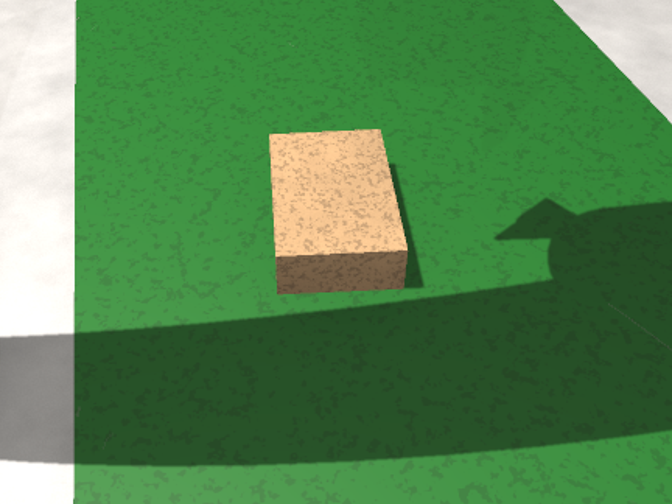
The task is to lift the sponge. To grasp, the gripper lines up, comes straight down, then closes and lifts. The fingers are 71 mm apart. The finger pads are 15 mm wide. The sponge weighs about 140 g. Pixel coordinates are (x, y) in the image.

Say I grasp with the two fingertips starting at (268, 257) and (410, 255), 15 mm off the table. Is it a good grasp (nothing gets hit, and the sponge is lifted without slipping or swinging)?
Yes
